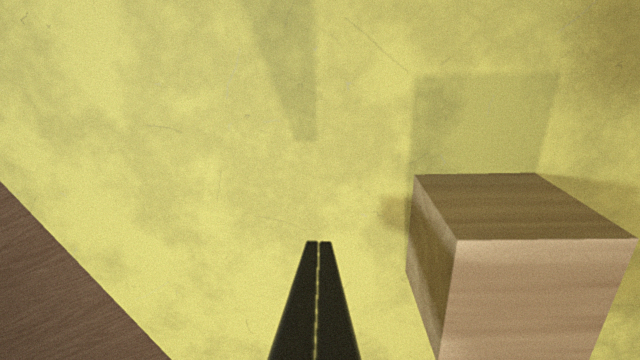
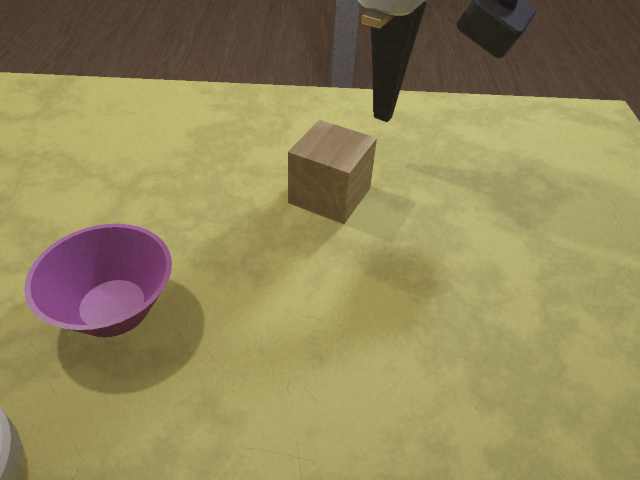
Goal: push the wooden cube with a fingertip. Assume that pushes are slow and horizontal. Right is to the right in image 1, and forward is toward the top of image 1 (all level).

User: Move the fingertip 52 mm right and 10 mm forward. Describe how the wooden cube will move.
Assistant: It slides, and turns clockwise by about 20° (seen from above).
